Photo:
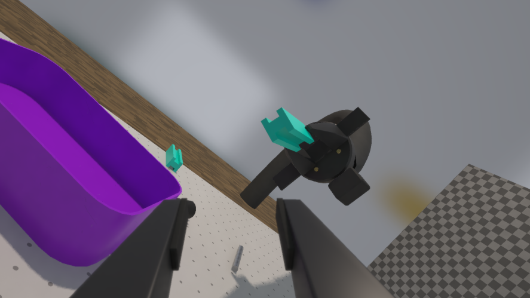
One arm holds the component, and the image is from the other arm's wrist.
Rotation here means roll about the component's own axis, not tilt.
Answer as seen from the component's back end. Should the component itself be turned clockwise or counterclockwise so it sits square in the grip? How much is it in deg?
8.9° clockwise
